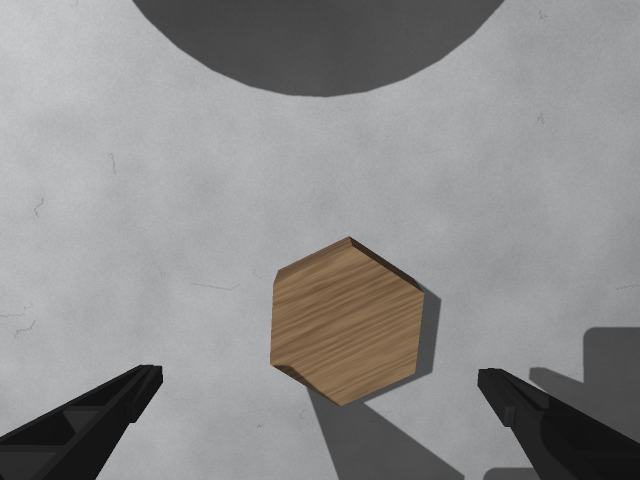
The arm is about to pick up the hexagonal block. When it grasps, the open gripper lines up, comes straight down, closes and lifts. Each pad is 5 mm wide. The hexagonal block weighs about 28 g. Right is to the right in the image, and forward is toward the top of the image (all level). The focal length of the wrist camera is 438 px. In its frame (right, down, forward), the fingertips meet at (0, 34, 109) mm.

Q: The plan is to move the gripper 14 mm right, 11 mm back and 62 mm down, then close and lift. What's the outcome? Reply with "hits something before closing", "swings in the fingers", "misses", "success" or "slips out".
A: success

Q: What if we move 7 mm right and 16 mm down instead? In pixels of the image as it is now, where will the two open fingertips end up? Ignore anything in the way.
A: (208, 345) and (482, 347)

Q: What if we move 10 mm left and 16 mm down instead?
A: (146, 345) and (420, 347)

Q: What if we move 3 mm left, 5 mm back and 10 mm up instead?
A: (138, 416) and (478, 419)

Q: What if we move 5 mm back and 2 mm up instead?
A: (161, 394) and (478, 397)

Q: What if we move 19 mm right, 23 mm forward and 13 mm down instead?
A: (247, 268) and (540, 271)

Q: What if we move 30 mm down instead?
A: (196, 325) and (443, 327)
